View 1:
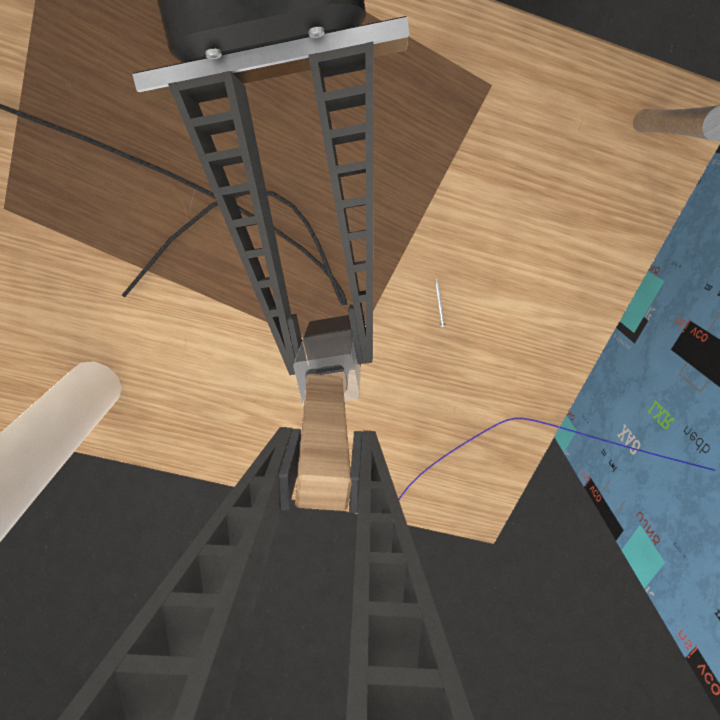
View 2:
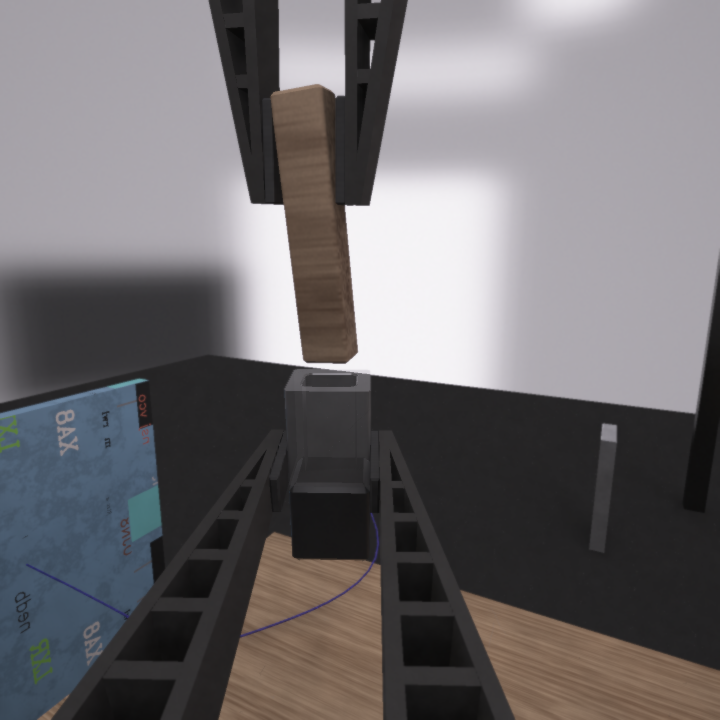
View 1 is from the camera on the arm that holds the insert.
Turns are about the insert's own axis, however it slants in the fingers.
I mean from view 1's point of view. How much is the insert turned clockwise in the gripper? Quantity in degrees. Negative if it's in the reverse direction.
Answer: 6
